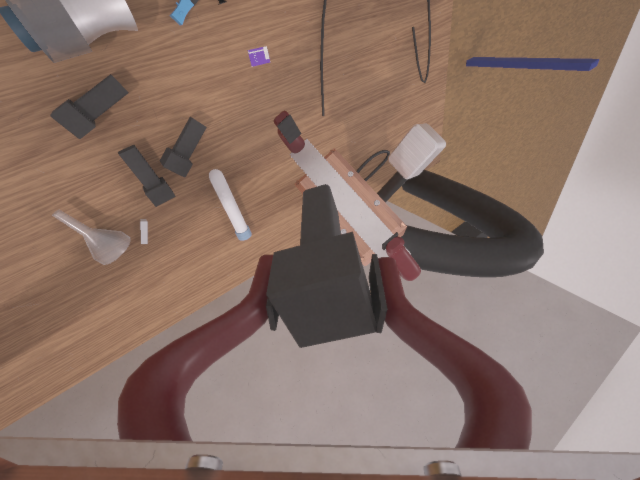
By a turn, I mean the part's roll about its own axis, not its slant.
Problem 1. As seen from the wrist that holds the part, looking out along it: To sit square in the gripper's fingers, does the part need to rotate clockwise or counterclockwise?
clockwise
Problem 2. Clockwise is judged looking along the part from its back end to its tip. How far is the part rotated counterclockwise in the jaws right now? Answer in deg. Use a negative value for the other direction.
17.3
